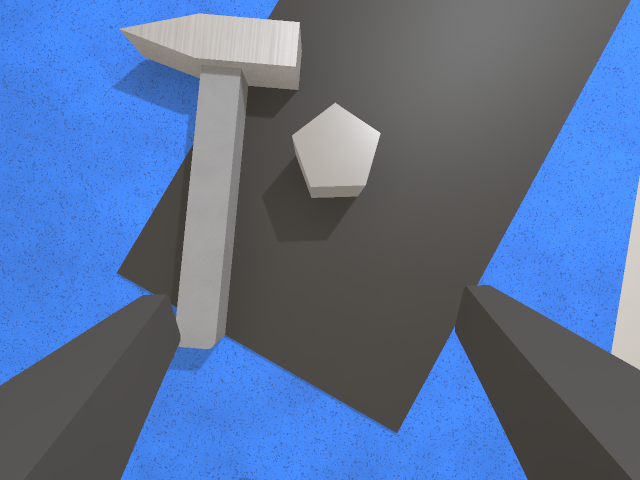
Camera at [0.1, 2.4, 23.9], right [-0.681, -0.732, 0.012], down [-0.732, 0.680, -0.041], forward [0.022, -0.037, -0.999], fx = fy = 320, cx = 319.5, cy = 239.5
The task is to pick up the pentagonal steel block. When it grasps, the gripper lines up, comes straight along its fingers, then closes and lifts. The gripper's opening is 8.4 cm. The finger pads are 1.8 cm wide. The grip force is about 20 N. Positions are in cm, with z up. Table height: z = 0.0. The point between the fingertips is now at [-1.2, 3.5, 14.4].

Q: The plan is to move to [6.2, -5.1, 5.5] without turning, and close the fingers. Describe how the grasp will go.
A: The fingers miss it, and close on air.

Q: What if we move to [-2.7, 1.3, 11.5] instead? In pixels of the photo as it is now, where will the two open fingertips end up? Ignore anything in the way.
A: [277, 290] and [495, 284]

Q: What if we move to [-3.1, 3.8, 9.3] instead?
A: [248, 330] and [433, 324]

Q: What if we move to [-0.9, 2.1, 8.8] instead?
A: [244, 267] and [422, 262]

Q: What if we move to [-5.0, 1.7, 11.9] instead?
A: [311, 344] and [536, 337]

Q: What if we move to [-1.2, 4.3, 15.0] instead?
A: [143, 340] and [447, 331]

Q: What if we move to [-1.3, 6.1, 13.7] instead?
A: [123, 372] and [392, 363]
